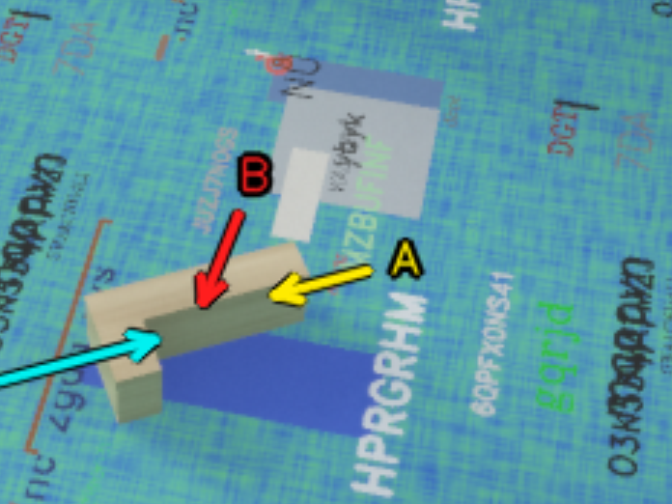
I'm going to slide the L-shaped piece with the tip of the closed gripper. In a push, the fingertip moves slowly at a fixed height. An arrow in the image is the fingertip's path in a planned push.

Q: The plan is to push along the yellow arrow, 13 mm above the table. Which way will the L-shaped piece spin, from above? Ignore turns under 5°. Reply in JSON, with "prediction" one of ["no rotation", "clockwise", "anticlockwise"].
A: {"prediction": "no rotation"}
